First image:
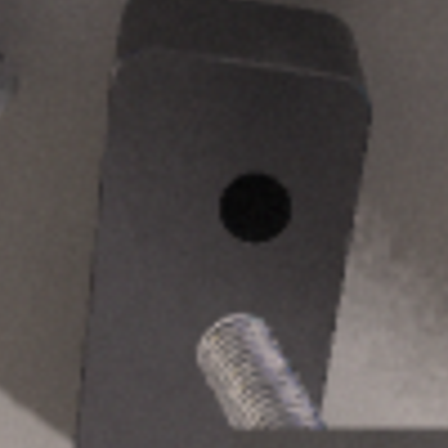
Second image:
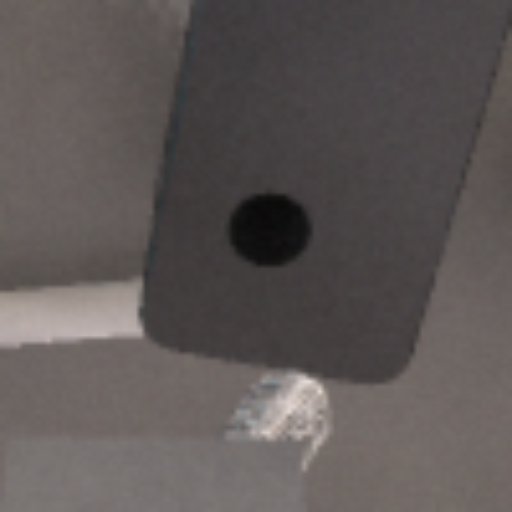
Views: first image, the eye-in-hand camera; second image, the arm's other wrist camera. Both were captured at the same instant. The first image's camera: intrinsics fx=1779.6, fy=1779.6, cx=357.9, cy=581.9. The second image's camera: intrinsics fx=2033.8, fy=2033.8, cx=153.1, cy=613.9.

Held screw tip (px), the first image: [234, 346]
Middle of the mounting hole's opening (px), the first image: [255, 208]
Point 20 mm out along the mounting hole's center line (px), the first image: [259, 272]
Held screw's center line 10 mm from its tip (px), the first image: [264, 400]
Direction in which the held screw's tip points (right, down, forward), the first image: [-0.34, -0.62, 0.71]
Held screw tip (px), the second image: [291, 409]
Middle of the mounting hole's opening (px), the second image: [269, 230]
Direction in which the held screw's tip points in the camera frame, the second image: [0.34, -0.47, 0.81]
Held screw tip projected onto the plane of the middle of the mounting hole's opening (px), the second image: [297, 216]
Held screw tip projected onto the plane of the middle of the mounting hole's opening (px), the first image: [232, 223]
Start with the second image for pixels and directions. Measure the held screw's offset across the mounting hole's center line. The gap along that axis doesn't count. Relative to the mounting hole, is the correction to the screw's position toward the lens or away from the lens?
Away from the lens
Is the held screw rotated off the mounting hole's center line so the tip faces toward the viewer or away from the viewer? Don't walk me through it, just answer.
Away
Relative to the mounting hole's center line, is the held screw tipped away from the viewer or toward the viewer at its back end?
Toward
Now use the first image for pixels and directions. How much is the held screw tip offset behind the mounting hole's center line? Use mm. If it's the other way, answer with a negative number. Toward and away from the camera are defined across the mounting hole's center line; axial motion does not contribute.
+1.7
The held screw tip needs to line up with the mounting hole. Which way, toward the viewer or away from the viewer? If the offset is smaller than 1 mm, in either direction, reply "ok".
Toward
